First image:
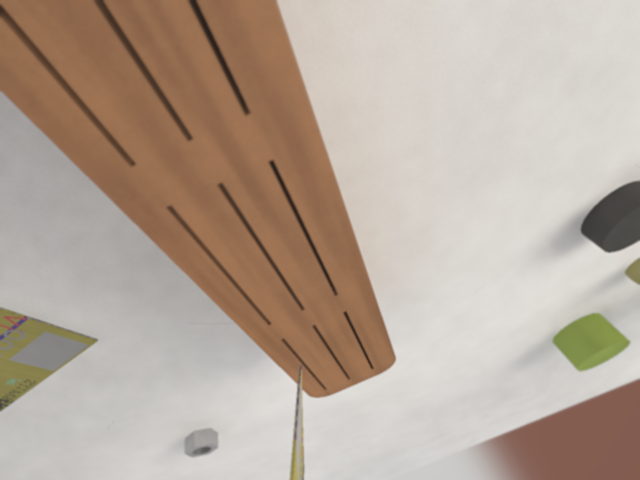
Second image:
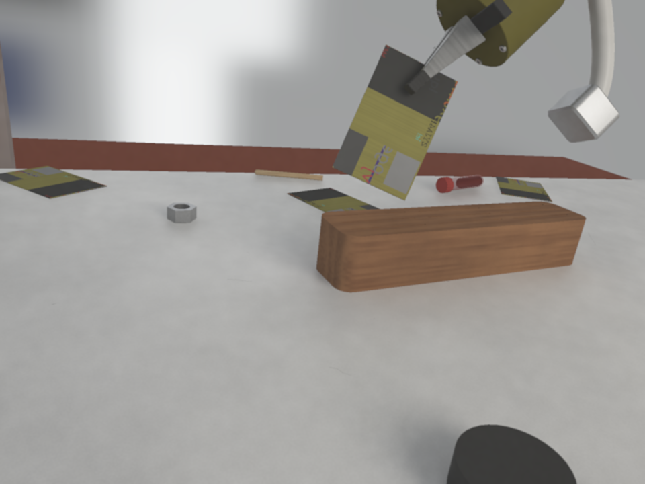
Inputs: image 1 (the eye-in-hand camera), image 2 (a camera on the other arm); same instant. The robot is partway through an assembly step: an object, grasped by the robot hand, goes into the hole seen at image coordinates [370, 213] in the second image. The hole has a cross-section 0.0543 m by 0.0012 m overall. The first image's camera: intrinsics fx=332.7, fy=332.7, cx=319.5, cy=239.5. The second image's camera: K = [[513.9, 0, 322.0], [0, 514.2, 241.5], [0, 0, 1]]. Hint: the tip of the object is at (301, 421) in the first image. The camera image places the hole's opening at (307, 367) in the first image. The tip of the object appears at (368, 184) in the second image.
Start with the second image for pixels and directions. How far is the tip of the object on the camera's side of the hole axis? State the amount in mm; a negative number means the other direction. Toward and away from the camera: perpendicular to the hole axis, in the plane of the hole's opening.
-6
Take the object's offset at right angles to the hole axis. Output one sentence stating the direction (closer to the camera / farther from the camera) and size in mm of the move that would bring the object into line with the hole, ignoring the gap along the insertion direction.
Move it 6 mm closer to the camera.
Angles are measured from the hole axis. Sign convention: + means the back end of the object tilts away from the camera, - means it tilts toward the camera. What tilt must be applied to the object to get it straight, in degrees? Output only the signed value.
-20
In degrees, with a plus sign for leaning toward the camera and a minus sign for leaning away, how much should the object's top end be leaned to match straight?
+20°
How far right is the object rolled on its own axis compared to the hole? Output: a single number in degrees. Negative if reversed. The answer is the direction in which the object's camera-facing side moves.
-21
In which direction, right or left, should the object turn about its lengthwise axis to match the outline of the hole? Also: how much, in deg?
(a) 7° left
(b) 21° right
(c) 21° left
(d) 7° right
b
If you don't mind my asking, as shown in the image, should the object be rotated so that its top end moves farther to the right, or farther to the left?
Its top end should move 16° farther to the left.
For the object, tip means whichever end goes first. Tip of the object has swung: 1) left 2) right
1
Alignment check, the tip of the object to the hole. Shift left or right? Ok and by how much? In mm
right, 4 mm
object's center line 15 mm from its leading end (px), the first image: (299, 461)
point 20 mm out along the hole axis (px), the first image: (320, 418)
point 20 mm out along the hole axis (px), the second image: (375, 184)
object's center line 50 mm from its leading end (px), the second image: (399, 114)
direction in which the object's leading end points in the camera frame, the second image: [-0.40, 0.91, 0.04]
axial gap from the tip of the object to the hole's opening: 18 mm
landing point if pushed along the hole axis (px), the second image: (365, 210)
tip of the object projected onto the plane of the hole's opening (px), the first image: (291, 375)
